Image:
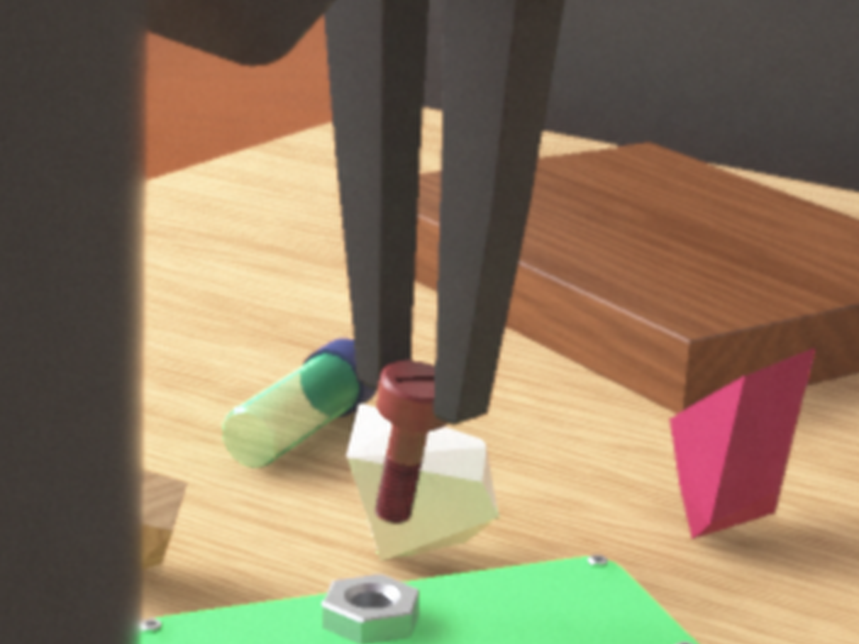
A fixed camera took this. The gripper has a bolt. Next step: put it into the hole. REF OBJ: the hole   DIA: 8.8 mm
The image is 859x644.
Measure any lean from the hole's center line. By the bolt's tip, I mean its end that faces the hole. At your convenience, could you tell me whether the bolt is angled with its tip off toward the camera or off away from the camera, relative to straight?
Away
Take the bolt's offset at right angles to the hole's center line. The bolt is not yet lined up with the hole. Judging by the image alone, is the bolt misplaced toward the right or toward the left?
Toward the right
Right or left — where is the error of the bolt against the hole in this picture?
Right
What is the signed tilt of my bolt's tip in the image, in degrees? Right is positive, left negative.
-8°
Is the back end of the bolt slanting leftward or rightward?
It slants rightward.
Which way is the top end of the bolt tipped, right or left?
It's tipped right.
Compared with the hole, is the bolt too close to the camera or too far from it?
Too far
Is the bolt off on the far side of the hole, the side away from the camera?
Yes
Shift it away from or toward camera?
Toward
